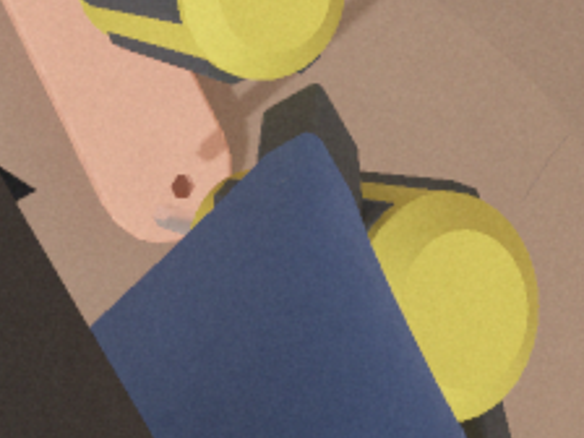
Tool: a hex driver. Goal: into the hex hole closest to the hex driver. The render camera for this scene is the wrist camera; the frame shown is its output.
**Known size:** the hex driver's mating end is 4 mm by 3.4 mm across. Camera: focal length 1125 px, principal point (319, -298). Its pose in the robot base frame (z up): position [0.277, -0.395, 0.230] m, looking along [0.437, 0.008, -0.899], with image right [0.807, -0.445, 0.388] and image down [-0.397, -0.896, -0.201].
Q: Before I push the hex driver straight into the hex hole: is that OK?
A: No. Tilt the hex driver's back end 7° down in the image, pivoting on its tip. Turn it 4° clockwise, as seen from its back end. Shift the hex driver 7.9 mm right and 1.5 mm up in the image. Then guide it straight in.
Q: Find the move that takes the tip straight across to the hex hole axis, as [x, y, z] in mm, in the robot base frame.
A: [7.7, -2.5, 0.0]
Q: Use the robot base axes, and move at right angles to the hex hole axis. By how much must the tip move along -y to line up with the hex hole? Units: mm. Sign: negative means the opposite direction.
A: 2.5
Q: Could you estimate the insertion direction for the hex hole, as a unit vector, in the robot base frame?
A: [0.00, 0.00, -1.00]
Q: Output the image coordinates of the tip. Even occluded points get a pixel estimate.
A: (163, 215)
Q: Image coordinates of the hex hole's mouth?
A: (182, 186)
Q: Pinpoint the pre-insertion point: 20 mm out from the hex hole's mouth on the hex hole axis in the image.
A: (214, 207)
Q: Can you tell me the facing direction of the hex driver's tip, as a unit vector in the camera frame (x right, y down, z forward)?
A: [-0.36, 0.32, 0.87]
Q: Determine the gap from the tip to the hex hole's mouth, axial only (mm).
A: 15.4 mm
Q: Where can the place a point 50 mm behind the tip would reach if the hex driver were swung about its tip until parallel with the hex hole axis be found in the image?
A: (260, 292)
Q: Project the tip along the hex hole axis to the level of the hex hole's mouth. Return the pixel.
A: (141, 197)
